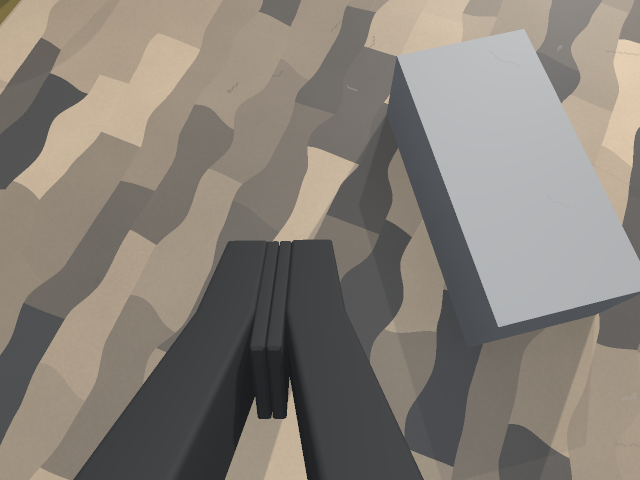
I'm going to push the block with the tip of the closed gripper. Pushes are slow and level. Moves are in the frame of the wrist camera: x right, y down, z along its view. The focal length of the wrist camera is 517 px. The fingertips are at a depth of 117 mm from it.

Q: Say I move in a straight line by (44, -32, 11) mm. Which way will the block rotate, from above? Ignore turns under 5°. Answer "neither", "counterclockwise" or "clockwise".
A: clockwise

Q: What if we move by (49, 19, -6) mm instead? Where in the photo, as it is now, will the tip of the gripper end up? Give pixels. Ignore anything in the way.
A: (510, 364)
